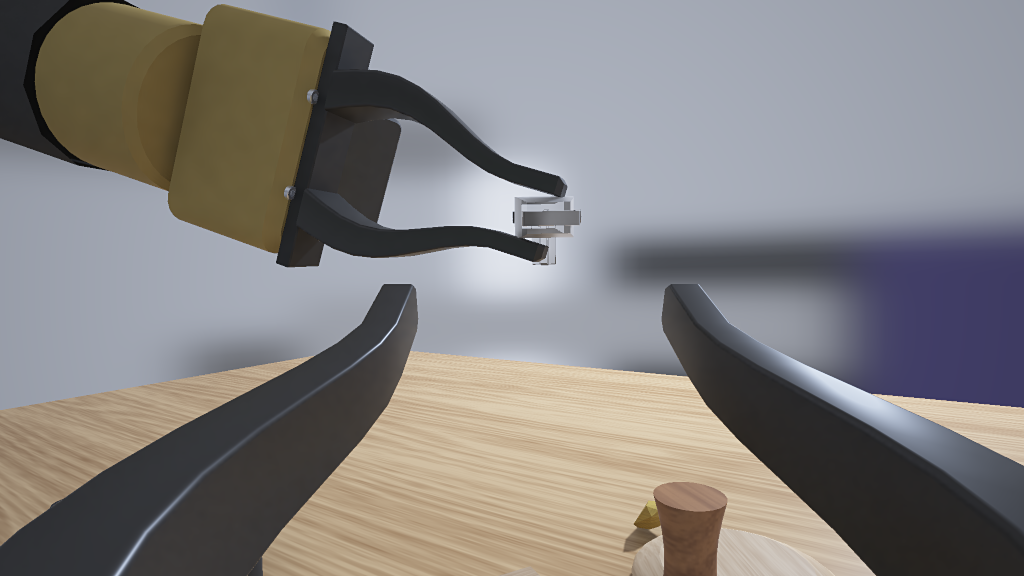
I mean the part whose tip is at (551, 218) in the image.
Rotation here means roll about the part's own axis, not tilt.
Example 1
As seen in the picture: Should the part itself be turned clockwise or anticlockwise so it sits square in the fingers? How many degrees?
Clockwise, 18°
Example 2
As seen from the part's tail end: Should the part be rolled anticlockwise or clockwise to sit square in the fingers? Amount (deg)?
Anticlockwise, 18°
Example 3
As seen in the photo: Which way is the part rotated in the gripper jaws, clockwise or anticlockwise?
Anticlockwise
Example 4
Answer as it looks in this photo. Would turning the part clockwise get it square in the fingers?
Yes
